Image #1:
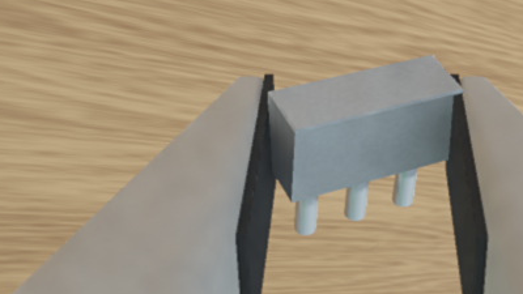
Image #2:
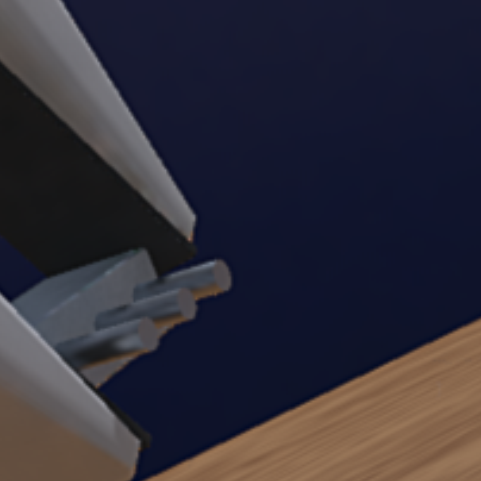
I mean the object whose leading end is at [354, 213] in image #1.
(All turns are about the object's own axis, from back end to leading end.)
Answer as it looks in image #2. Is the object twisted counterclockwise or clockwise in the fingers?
Clockwise
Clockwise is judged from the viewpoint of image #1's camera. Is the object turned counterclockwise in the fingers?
Yes
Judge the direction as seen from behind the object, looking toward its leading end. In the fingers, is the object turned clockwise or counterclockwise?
Counterclockwise
